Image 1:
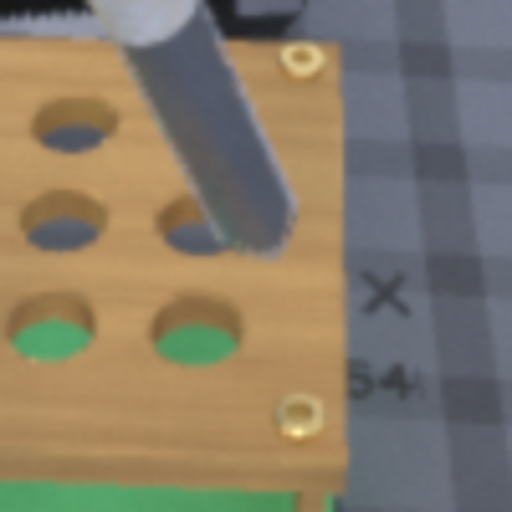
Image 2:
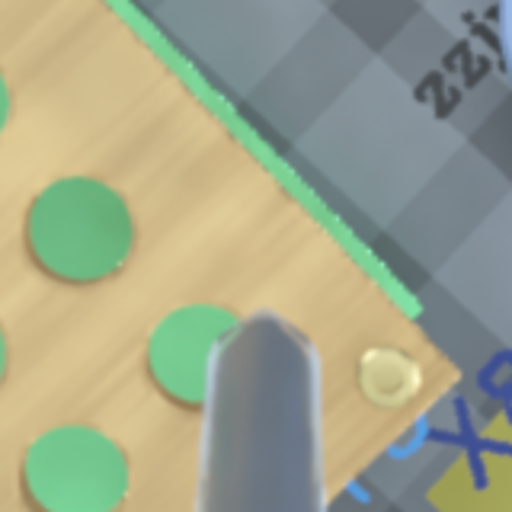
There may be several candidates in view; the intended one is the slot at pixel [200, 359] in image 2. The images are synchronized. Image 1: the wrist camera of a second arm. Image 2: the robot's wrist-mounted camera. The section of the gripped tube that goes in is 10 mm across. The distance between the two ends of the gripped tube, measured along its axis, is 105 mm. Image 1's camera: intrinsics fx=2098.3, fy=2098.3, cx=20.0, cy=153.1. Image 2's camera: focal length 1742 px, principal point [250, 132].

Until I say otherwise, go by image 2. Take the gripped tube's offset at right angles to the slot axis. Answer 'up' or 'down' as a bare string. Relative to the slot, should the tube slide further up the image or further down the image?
down
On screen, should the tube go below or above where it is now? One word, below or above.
below
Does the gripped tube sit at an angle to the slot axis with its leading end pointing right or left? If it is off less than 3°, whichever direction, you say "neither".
neither
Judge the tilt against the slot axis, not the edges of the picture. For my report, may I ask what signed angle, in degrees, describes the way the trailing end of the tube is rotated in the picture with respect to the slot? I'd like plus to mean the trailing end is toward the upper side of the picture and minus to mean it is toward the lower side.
-20°
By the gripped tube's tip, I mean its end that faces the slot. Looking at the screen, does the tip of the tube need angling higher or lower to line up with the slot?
Lower
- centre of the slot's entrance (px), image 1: [196, 327]
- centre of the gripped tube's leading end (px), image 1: [272, 252]
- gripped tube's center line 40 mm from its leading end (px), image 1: [181, 69]
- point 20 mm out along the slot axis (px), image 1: [195, 214]
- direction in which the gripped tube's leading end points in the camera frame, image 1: [0.33, 0.51, 0.80]
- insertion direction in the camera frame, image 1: [0.06, 0.71, 0.70]
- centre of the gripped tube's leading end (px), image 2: [264, 319]
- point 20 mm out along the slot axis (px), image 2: [192, 398]
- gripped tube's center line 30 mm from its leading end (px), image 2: [260, 505]
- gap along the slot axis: 13.9 mm
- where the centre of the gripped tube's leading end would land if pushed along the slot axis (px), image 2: [264, 298]
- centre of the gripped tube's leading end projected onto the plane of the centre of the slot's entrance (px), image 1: [270, 329]
